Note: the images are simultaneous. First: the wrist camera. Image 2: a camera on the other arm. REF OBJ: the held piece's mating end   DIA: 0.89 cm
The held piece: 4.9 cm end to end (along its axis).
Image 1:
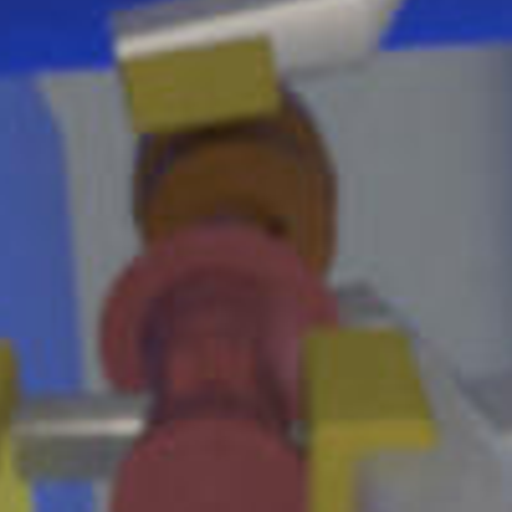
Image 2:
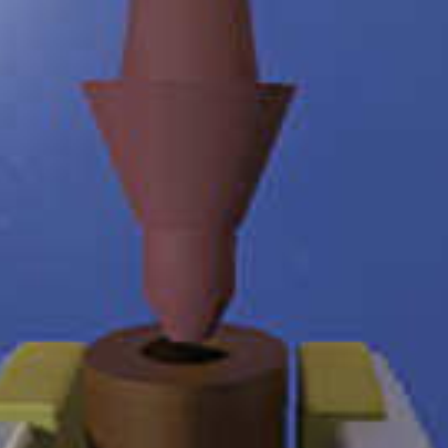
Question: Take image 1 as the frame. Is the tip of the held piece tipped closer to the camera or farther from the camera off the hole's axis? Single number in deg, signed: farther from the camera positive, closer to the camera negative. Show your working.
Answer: If it were straight, the held piece would be seen about 20° from end-on
It's seen about 20° from end-on
Its rear end leans 20 - 20 = 0°
Final answer: 0

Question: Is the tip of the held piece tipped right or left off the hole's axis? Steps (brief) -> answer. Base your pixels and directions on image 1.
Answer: Tip at [223, 242]
30 mm back along its center line: [218, 375]
If it were straight, that would be at [235, 375]
The difference has a component of 16.7 px left
At about 13.27 px/mm, that's 16.7 / 13.27 = 1.3 mm
Its rear end leans asin(1.3 / 30) = 2° that way, so its tip points right
Final answer: right
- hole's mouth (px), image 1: [239, 238]
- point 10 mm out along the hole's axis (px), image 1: [244, 275]
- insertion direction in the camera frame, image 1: [-0.05, -0.35, 0.94]
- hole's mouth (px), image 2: [187, 349]
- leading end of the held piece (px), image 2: [189, 336]
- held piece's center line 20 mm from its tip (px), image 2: [189, 127]
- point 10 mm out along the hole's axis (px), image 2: [186, 246]
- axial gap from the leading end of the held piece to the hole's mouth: 0.8 mm
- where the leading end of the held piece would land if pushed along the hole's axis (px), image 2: [189, 344]
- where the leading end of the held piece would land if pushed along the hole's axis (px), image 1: [223, 239]
